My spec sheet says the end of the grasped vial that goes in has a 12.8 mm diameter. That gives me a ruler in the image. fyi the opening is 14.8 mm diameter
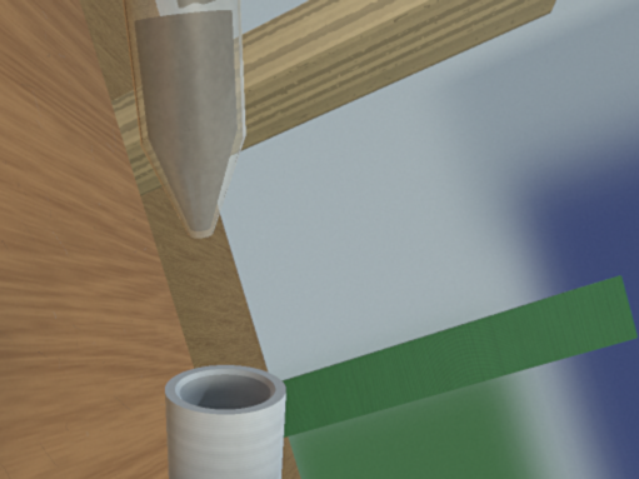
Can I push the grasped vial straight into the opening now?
Not yet. Tilt the grasped vial's rear end 4° right and 7° farther from the camera, pivoting on its leading end. Move the grasped vial 3 mm right and 8 mm farther from the camera. Then guide it straight in.
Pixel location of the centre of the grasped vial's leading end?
[200, 234]
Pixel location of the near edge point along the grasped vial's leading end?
[200, 238]
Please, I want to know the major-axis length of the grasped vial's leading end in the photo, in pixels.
24
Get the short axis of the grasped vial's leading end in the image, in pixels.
8
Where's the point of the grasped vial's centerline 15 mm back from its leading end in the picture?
[190, 108]
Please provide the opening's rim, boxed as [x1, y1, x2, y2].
[179, 370, 271, 407]
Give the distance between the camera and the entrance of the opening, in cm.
10.6 cm
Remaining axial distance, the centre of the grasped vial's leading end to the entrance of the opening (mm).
26 mm
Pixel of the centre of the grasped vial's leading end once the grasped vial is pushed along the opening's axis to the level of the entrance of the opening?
[203, 408]
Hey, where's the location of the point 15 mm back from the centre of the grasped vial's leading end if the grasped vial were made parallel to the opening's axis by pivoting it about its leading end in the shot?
[199, 105]
